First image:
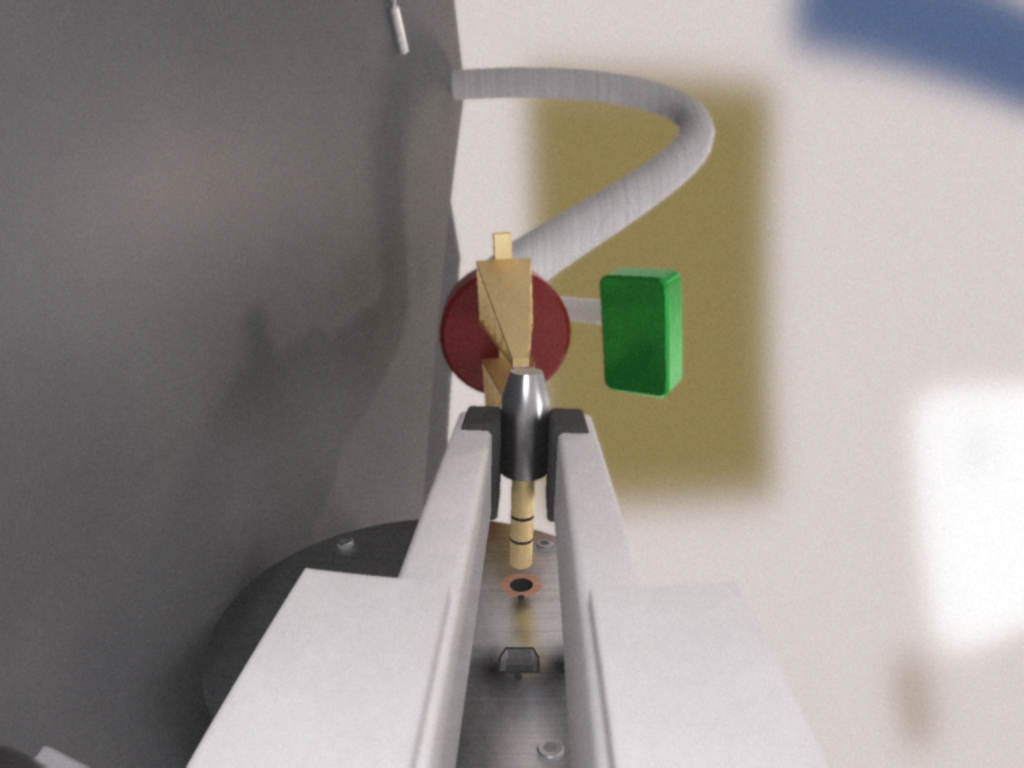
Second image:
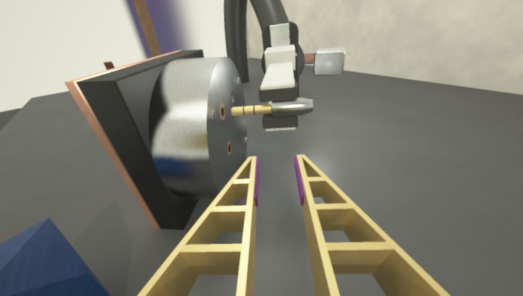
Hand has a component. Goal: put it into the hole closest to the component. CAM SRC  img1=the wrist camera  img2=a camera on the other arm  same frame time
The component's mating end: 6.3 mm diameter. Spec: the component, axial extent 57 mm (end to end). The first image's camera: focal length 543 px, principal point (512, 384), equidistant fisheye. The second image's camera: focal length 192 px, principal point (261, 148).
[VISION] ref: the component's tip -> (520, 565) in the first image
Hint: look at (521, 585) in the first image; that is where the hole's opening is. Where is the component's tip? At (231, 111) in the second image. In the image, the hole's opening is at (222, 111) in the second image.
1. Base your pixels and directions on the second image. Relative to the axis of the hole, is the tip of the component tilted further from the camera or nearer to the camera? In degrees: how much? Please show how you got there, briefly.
If it were straight, the component would be seen about 74° from end-on
It's seen about 73° from end-on
Its back end leans 74 - 73 = 1° nearer to the camera, so its tip points further from the camera
=> Further, 1 degree
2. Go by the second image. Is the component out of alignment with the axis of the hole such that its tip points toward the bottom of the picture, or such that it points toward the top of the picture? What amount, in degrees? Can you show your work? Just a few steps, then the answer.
Tip at (231, 111)
50 mm back along its center line: (301, 106)
If it were straight, that would be at (301, 110)
The difference has a component of 3.7 px toward the top of the picture
At about 1.47 px/mm, that's 3.7 / 1.47 = 2.5 mm
Its back end leans asin(2.5 / 50) = 3° that way, so its tip points toward the bottom of the picture
=> Down, 3 degrees
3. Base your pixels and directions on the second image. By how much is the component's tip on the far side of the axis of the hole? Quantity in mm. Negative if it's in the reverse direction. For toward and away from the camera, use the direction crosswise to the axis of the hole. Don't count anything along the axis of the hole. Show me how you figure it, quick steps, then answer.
The second image: tip at (231, 111), hole at (222, 111)
The first image: tip at (520, 565), hole at (521, 585)
Let g be the gap along the axis, d the offset away from the second image's camera, and s the offset downward in the second image
s ≈ 0.1 mm
In the second image it looks 6.7 mm out along the axis: 0.95 g + 0.31 d = 6.7
In the first image it looks 5.7 mm out along the axis: 0.8 g - 0.55 d + 0.25 s = 5.7
Solving: g = 7.1 mm, d = 0.0 mm
=> 0.0
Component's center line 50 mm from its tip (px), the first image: (525, 399)
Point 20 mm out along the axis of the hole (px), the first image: (519, 527)
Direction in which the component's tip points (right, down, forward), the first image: [-0.02, 0.96, 0.27]
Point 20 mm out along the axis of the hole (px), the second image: (249, 111)
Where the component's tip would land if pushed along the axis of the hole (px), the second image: (222, 111)
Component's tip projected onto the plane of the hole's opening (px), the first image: (521, 584)
